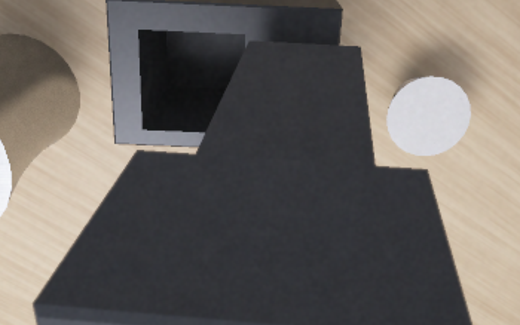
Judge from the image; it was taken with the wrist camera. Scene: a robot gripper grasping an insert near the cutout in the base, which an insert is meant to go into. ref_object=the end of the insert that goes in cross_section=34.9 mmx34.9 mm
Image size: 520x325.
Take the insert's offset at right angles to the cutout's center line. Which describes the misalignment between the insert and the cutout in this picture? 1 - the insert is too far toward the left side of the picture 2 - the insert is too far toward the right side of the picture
2
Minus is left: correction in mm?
-37.0 mm
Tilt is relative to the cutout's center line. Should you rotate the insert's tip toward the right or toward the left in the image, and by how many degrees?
Toward the left, 5°
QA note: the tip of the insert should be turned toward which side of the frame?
Left
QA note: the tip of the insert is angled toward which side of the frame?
Right
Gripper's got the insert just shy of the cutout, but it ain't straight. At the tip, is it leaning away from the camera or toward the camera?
Toward
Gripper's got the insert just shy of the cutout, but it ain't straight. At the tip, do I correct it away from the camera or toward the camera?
Away
